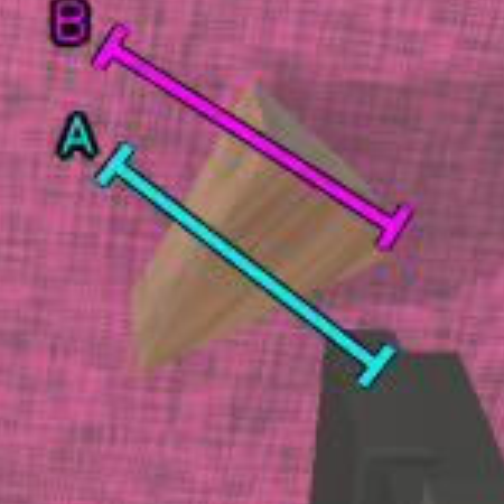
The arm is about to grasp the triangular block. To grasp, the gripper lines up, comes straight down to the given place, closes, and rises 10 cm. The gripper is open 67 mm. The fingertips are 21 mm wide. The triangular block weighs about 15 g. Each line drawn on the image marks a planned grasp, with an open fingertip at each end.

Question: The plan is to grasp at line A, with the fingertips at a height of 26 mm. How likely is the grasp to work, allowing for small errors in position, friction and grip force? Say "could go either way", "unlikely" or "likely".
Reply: likely
